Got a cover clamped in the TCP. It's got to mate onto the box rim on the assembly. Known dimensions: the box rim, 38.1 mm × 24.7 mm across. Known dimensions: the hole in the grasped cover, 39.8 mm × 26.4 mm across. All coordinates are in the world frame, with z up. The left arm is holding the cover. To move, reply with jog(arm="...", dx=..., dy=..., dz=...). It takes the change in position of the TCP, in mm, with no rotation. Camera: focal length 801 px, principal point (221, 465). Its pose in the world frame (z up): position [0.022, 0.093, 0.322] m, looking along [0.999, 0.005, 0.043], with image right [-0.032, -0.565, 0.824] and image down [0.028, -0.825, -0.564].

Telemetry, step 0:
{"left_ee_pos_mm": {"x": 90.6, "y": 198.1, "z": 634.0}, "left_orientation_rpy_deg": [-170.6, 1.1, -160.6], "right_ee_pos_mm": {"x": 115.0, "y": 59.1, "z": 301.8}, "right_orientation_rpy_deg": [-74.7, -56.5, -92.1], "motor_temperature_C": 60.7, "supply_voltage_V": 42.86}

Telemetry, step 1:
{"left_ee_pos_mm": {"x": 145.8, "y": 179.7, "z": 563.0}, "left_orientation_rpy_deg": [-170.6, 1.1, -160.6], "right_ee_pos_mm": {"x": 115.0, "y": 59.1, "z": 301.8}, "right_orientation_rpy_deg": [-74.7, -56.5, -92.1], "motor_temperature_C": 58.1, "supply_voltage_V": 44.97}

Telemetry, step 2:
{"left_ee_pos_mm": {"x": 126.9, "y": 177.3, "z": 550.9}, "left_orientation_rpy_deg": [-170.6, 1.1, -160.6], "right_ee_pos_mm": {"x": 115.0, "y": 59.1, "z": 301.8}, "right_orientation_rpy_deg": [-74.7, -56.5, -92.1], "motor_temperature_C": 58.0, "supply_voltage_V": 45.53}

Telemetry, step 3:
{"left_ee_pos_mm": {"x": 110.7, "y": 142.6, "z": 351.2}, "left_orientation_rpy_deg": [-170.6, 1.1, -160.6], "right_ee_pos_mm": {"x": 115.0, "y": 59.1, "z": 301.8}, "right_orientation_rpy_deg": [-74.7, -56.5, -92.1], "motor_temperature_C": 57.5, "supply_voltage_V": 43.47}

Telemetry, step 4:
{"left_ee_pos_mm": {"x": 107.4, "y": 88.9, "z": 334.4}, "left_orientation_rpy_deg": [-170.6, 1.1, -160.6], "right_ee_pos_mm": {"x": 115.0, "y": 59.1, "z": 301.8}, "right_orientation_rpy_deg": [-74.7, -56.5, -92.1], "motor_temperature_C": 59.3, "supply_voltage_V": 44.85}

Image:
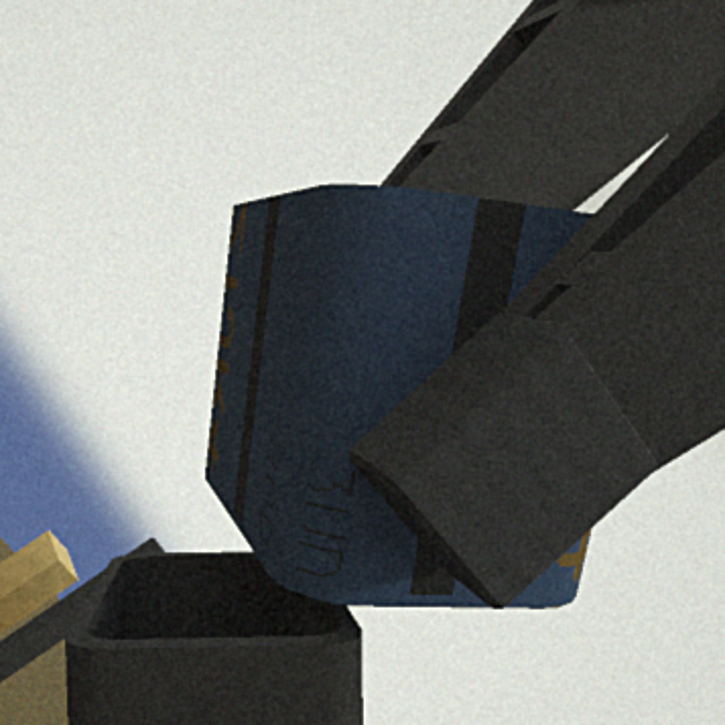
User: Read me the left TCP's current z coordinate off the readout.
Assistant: 334.4 mm
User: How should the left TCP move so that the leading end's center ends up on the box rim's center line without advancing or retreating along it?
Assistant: jog(arm="left", dx=-7.6, dy=8.5, dz=-14.6)
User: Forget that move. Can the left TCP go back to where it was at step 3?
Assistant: jog(arm="left", dx=3.3, dy=53.7, dz=16.8)
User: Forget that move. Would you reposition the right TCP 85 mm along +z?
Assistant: jog(arm="right", dx=0.0, dy=0.0, dz=85.0)
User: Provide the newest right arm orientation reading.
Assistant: [-74.7, -56.5, -92.1]
